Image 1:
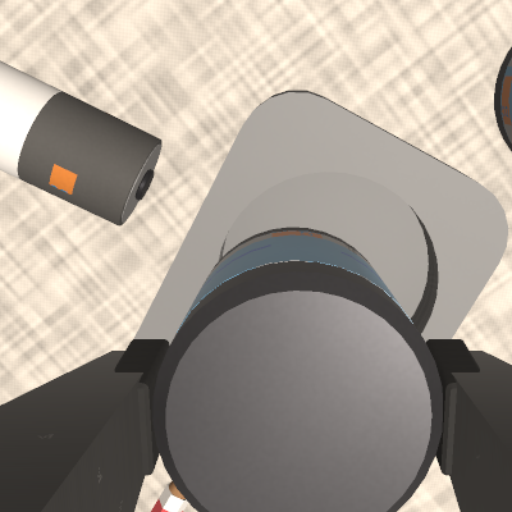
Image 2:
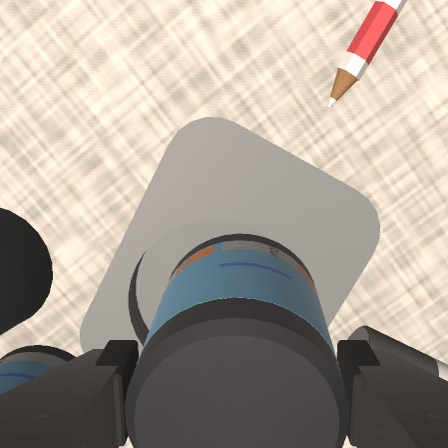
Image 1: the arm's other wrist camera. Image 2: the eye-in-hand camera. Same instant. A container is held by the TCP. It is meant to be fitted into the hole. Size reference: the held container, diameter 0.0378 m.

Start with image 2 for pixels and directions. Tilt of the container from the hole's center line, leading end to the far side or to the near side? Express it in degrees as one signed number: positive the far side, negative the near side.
-5
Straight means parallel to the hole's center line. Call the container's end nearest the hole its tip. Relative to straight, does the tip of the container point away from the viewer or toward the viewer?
toward
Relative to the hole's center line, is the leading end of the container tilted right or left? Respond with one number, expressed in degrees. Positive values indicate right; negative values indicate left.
1
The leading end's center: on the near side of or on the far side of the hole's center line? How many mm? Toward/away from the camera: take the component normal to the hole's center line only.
4.7 mm to the near side
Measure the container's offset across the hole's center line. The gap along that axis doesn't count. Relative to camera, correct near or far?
Far
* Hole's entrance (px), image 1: (327, 282)
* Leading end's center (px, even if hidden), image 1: (293, 320)
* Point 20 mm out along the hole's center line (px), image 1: (332, 314)
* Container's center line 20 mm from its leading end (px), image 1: (295, 351)
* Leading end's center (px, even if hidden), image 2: (241, 303)
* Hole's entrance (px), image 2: (214, 304)
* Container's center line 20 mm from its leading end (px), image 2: (239, 342)
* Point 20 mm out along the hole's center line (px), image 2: (210, 332)
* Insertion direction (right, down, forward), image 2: [0.00, -0.26, 0.97]
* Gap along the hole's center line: 11.9 mm
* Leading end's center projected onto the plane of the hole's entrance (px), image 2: (240, 289)
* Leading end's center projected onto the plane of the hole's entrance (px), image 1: (293, 301)
